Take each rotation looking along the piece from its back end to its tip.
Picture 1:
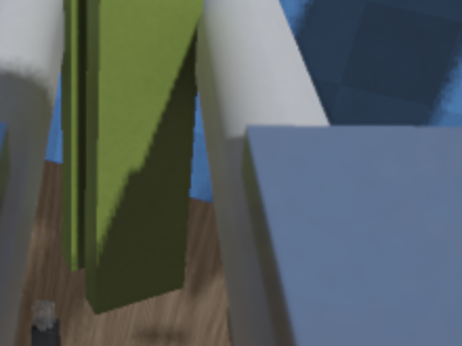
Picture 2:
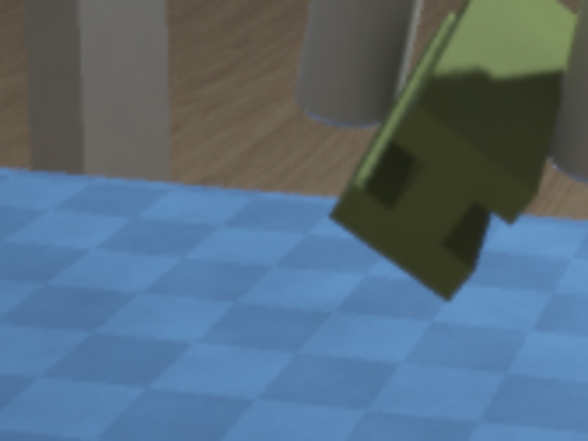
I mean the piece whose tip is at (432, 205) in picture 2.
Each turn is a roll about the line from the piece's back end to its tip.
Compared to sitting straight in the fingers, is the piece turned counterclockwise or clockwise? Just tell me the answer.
counterclockwise
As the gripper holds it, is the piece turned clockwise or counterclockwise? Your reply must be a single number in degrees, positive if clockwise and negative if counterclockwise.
-24
